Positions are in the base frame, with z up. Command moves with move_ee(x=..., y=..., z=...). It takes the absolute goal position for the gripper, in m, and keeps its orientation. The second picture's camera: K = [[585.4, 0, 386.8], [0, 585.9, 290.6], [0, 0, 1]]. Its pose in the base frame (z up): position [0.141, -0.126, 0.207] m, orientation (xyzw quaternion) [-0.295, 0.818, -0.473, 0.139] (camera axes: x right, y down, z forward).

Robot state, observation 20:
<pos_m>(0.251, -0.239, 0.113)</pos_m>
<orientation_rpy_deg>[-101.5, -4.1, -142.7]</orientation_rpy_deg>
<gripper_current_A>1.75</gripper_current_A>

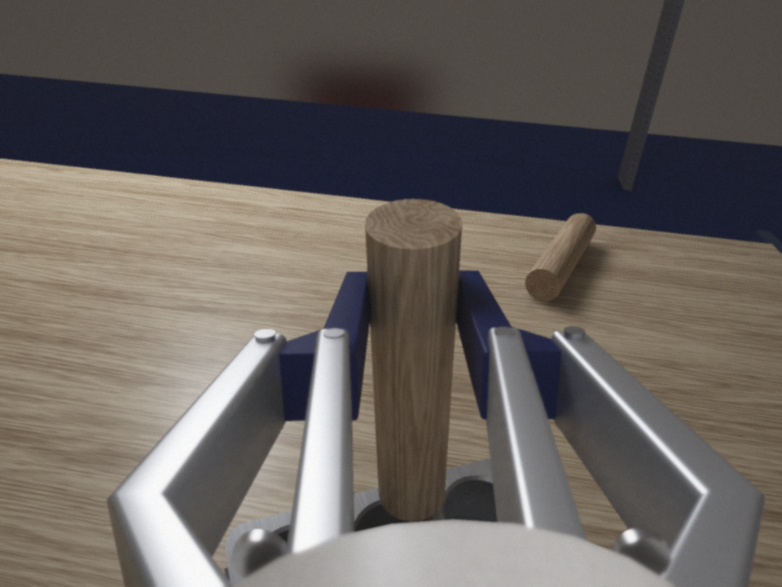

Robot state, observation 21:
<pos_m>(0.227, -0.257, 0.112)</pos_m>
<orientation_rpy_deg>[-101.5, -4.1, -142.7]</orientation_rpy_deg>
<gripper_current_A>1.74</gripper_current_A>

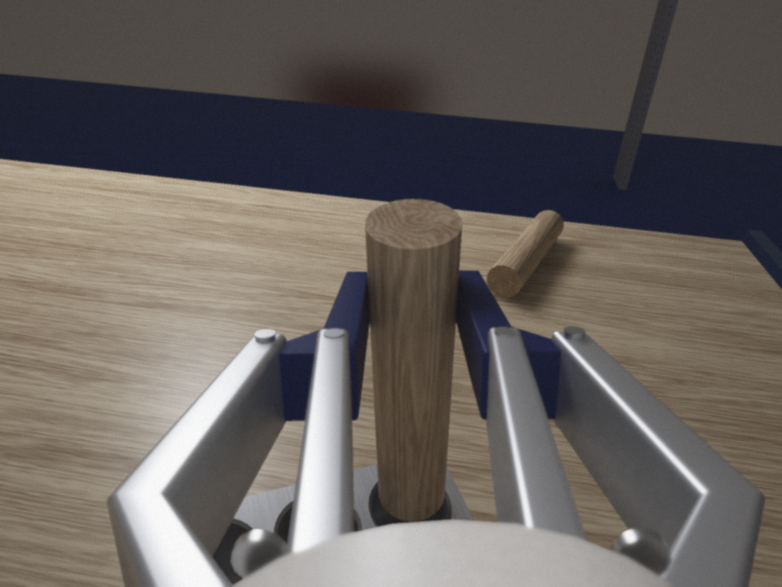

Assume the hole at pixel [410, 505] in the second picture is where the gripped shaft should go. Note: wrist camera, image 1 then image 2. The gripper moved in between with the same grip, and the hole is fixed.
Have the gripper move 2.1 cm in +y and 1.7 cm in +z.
move_ee(x=0.227, y=-0.236, z=0.129)
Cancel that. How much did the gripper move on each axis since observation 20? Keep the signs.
(-0.024, -0.018, -0.001)
